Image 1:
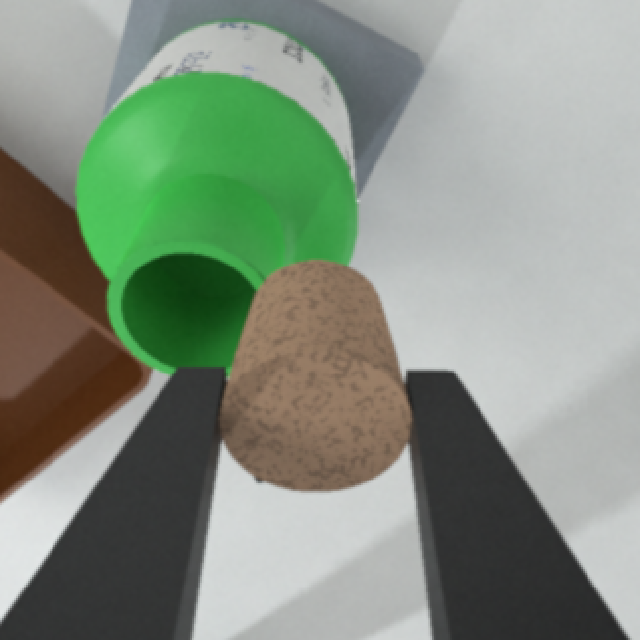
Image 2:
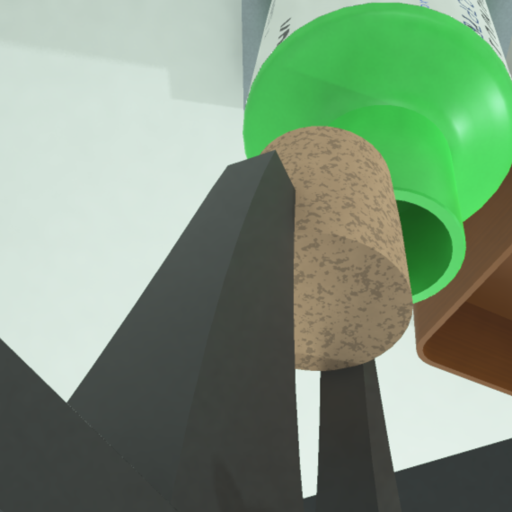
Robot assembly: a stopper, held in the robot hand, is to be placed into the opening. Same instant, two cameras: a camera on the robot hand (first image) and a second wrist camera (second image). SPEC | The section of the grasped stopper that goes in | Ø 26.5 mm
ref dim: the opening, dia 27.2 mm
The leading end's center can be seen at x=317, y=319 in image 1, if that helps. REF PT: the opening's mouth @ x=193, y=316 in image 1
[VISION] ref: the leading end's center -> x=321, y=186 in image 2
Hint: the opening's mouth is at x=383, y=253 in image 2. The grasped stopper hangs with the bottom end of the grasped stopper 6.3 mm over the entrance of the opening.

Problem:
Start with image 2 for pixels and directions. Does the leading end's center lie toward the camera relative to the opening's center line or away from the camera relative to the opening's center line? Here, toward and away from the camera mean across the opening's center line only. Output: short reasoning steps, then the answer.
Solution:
Image 2: leading end at x=321, y=186, opening at x=383, y=253
Image 1: leading end at x=317, y=319, opening at x=193, y=316
Let g be the gap along the axis, d the offset away from image 2's camera, and s the offset to the right in image 2
s ≈ -11.6 mm
In image 2 it looks -11.9 mm out along the axis: 0.67 g + 0.74 d + 0.05 s = -11.9
In image 1 it looks 21.1 mm across the axis (right is positive): -1.0 d - 0.01 s = 21.1
Solving: g = 6.3 mm, d = -21.0 mm
=> Toward
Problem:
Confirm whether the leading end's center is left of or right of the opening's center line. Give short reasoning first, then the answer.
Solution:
Leading end at x=321, y=186, opening at x=383, y=253
Gap along the axis ≈ 6.3 mm
Pushed straight in, it lands at x=322, y=165
Its miss has a component of 61.3 px left
Scale that way ≈ 5.31 px/mm
Offset = 61.3 / 5.31 = 11.5 mm
=> Left
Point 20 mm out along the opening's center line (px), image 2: x=385, y=329
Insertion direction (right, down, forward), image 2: [0.05, -0.68, 0.74]
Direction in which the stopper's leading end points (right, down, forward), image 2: [0.05, -0.68, 0.74]
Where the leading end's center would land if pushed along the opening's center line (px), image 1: x=317, y=300
